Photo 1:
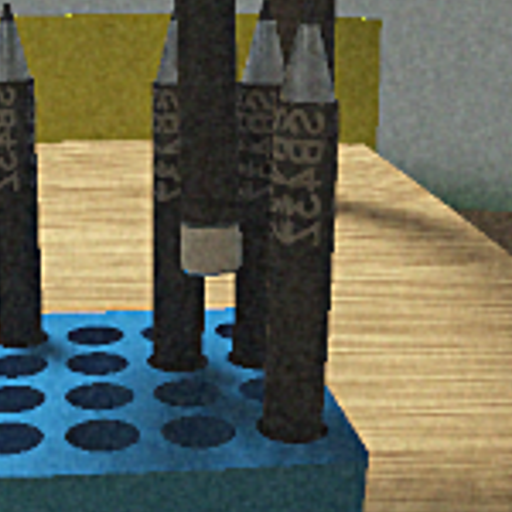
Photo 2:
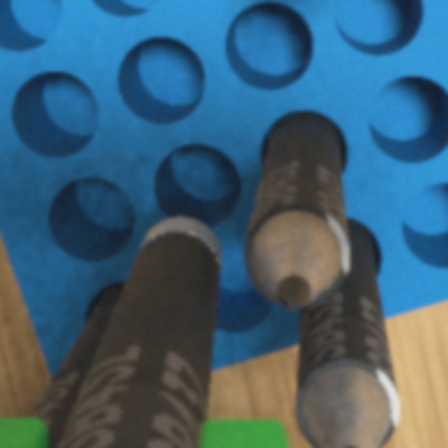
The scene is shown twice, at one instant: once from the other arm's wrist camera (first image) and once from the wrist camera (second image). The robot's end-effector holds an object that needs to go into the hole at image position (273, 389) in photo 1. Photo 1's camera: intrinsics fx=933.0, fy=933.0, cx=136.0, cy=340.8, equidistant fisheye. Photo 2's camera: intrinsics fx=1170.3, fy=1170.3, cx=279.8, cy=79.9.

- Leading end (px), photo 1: [210, 270]
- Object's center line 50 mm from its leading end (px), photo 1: [206, 43]
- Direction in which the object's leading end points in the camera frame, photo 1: [0.03, 0.96, 0.28]
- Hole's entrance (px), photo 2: [232, 290]
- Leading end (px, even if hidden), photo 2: [181, 256]
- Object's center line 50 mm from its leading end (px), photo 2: [156, 355]
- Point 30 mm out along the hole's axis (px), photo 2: [218, 346]
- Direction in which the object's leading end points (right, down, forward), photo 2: [-0.03, -0.08, 1.00]
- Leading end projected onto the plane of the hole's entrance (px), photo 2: [200, 213]
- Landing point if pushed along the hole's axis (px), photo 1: [208, 394]
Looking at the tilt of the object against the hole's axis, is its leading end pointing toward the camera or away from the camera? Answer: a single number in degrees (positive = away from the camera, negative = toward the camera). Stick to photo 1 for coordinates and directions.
-4
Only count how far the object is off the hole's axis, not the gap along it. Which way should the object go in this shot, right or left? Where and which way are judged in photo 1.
It should go right.
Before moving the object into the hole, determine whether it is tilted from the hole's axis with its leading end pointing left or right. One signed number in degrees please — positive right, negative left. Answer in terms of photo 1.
2
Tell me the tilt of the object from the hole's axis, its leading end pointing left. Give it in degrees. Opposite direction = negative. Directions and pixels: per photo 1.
-2
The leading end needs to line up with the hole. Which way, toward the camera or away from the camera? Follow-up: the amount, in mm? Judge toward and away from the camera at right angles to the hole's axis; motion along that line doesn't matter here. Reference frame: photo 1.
Away, 3.9 mm
